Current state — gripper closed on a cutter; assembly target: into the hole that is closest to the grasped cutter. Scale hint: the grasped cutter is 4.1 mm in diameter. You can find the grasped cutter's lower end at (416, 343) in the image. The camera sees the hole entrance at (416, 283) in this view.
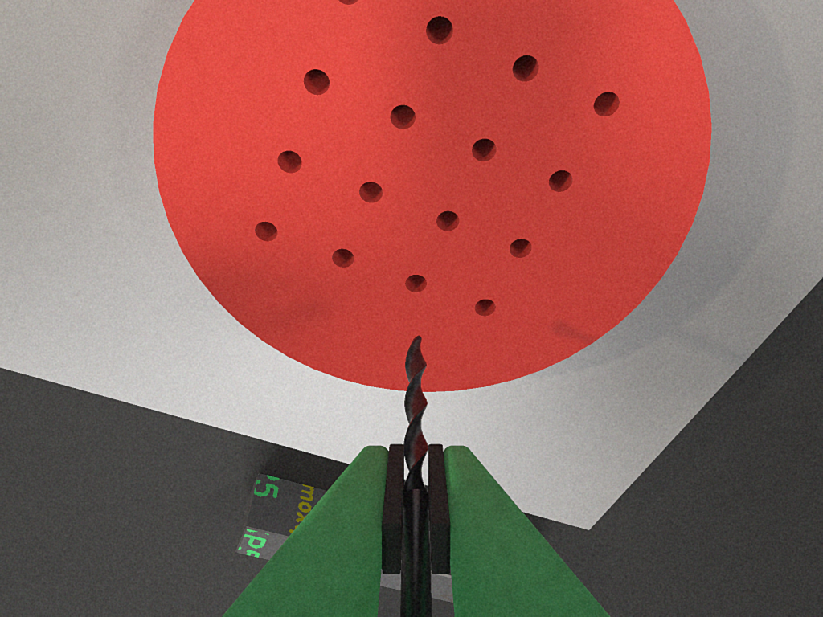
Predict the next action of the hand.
Shift the cutter 3 mm to the far side. Then guide it straight in.
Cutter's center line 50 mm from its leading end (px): (416, 577)
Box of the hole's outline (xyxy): [405, 274, 426, 292]
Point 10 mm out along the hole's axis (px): (415, 310)
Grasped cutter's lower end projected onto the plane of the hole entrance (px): (416, 273)
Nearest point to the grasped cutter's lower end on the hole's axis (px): (415, 354)
